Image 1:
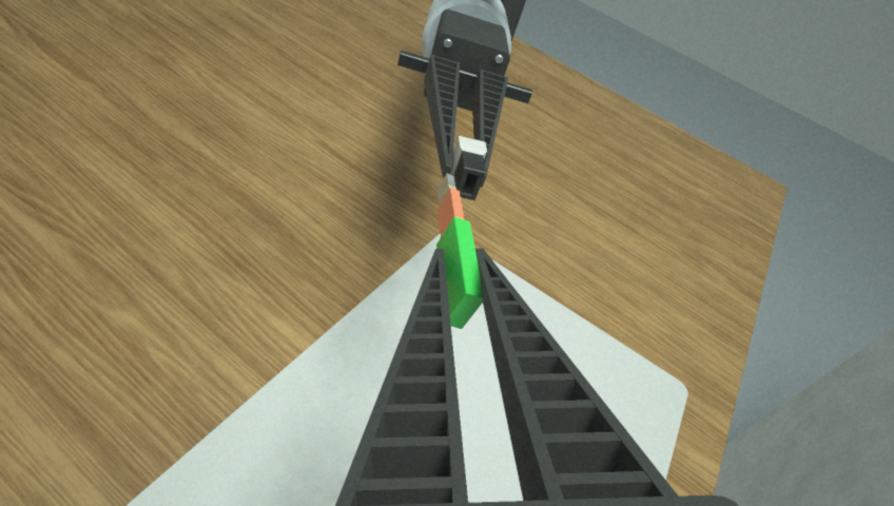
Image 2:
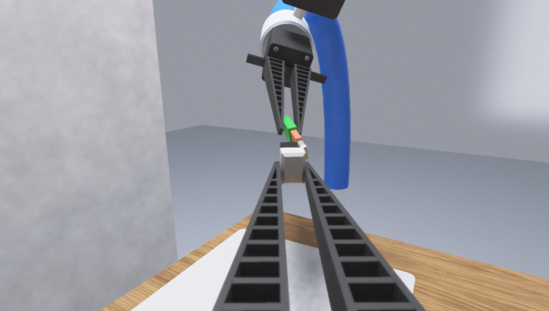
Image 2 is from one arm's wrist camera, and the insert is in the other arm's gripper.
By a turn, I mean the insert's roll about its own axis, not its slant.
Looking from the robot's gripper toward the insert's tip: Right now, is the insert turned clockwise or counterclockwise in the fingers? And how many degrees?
27.3 degrees clockwise
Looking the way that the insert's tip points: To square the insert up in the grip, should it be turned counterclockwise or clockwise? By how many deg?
27.3 degrees counterclockwise
